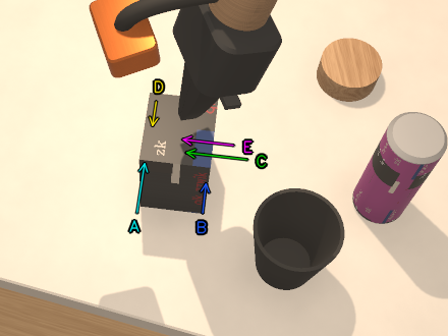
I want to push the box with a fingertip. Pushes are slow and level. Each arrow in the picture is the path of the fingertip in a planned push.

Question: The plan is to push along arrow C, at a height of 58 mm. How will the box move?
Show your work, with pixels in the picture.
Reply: The push goes from (247, 159) to (186, 152).
In the picture, it goes mostly left.
The center of mass is at (177, 155). Projected to the push's height, it's at (178, 151).
The push's line passes through the center of mass.
Pushing left, through the center of mass, slides it with almost no turn.
Answer: It slides along with almost no turn.
